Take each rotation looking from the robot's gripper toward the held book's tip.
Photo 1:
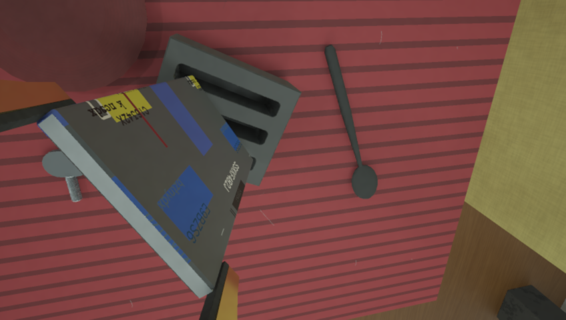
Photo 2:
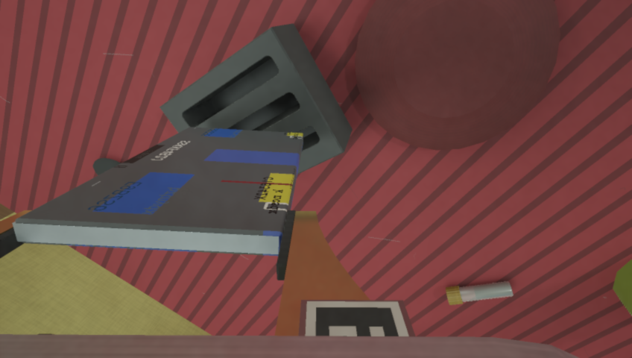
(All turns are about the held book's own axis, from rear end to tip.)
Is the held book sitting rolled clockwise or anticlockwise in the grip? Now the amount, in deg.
clockwise, 3°

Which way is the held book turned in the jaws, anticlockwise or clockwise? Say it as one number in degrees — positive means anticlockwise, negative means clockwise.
-3
